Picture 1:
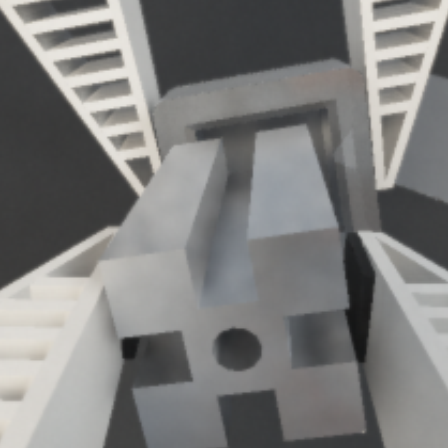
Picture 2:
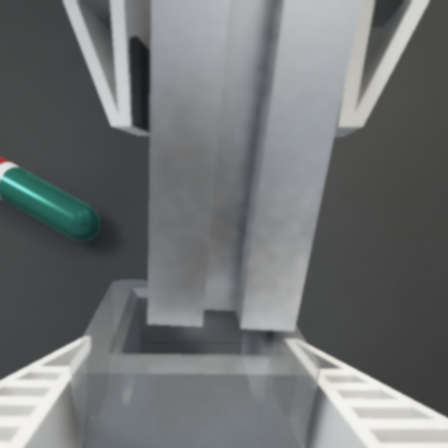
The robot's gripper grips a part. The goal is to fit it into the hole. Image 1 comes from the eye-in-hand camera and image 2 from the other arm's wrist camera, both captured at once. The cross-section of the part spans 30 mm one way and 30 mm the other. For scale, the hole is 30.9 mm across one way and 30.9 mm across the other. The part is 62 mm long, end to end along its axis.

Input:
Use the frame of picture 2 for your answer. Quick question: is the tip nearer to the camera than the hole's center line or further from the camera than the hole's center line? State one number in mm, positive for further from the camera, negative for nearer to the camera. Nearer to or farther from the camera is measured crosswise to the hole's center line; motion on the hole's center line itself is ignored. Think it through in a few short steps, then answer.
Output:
Picture 2: tip at [216, 298], hole at [193, 315]
Picture 1: tip at [250, 198], hole at [271, 185]
Let g be the gap along the axis, d the offset away from picture 2's camera, and s the offset to the right in picture 2
s ≈ 5.2 mm
In picture 2 it looks 4.3 mm out along the axis: 0.9 g + 0.44 d - 0.01 s = 4.3
In picture 1 it looks 2.3 mm out along the axis: 0.29 g + 0.96 d - 0.05 s = 2.3
Solving: g = 4.1 mm, d = 1.4 mm
Final answer: 1.4

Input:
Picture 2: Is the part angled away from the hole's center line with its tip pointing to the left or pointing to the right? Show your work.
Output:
Tip at [216, 298]
50 mm back along its center line: [240, 48]
If it were straight, that would be at [230, 47]
The difference has a component of 10.3 px to the right
At about 5.45 px/mm, that's 10.3 / 5.45 = 1.9 mm
Its back end leans asin(1.9 / 50) = 2° that way, so its tip points to the left
Final answer: Left

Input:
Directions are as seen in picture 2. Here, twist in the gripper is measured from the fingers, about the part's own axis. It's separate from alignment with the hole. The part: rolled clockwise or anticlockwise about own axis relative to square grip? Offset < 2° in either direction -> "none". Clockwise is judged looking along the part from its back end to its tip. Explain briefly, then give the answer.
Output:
Across its tip, its midline runs from [153, 295] to [277, 301]
Square in the fingers, that would run from [156, 290] to [279, 306]
So it's rolled about 11° anticlockwise
Final answer: Anticlockwise

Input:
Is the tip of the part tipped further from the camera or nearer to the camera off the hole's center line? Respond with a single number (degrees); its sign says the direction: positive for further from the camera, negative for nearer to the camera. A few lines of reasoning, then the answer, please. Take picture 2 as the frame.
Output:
If it were straight, the part would be seen about 67° from end-on
It's seen about 67° from end-on
Its back end leans 67 - 67 = 0°
Final answer: 0

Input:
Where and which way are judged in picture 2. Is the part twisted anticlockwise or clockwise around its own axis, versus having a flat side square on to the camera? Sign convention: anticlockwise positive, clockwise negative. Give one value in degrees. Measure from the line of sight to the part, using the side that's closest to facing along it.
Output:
6

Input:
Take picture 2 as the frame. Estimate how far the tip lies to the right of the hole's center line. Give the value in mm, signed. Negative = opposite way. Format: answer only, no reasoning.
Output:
5.2
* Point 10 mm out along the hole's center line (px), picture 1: [273, 198]
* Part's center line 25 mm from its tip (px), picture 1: [246, 240]
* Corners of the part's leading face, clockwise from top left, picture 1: [172, 145], [306, 124], [324, 248], [198, 266]
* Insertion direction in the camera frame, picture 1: [0.01, -0.29, 0.96]
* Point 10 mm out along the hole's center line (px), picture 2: [194, 276]
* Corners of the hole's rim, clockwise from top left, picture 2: [138, 290], [246, 292], [270, 350], [119, 348]
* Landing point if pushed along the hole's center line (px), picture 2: [215, 314]
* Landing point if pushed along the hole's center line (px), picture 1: [250, 192]

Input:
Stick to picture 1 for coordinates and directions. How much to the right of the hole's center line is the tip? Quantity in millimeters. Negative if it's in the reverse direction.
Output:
-5.2

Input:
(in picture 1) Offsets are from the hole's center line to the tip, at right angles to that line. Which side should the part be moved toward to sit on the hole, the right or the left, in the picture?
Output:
right
